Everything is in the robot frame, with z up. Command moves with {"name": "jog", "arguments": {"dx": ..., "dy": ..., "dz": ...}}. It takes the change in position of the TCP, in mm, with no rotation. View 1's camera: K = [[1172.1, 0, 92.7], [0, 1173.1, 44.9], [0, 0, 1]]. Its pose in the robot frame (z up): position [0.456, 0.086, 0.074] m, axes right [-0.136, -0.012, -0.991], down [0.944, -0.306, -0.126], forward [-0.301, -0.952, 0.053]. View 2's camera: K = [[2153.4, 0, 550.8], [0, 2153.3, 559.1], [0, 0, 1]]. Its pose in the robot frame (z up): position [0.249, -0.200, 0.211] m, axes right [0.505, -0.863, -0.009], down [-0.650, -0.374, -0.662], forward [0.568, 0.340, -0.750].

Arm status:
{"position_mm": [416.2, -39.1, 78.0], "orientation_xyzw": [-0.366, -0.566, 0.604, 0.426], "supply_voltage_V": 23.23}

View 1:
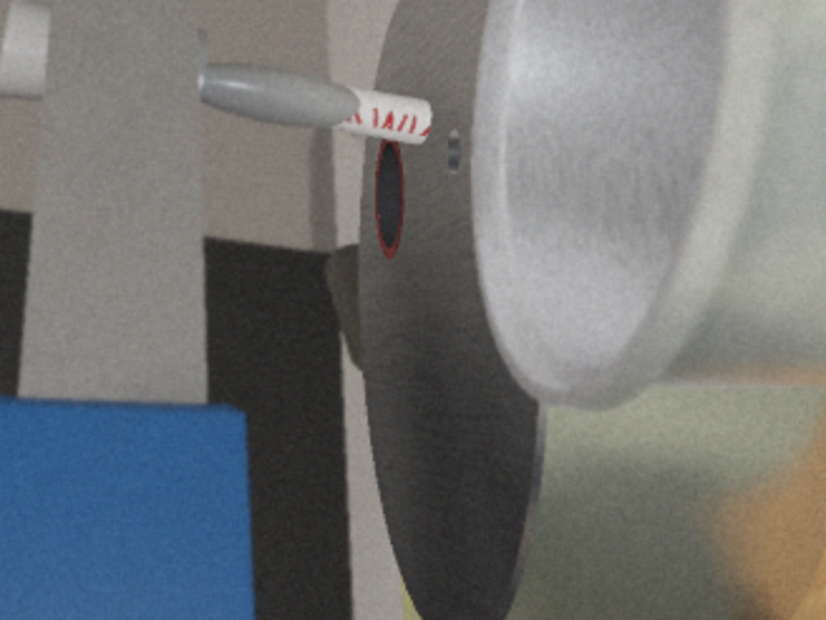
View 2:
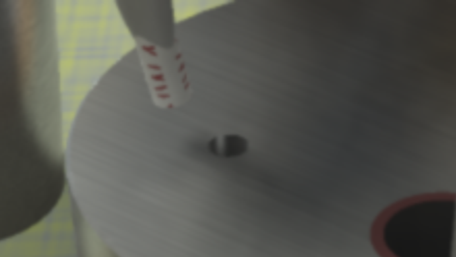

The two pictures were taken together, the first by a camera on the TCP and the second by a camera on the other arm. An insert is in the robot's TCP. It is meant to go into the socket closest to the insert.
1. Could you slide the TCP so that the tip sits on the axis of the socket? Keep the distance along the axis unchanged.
{"name": "jog", "arguments": {"dx": 1.5, "dy": -7.3, "dz": -0.2}}
